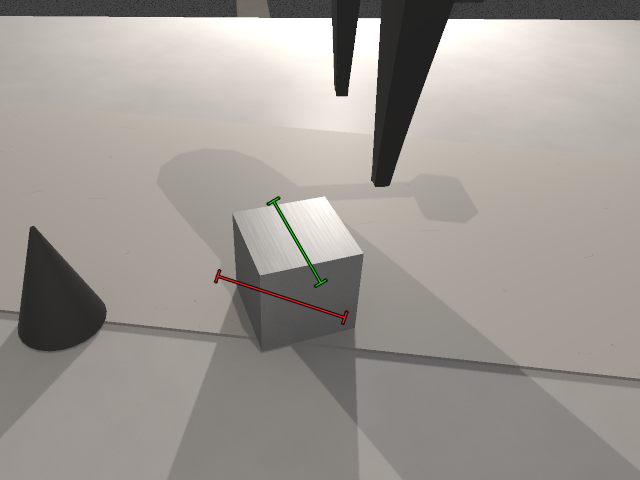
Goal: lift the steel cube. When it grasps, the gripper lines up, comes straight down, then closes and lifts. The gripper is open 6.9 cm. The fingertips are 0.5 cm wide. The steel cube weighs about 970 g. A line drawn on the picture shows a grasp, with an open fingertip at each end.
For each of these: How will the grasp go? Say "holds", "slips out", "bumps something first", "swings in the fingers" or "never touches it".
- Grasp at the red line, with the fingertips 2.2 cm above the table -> slips out
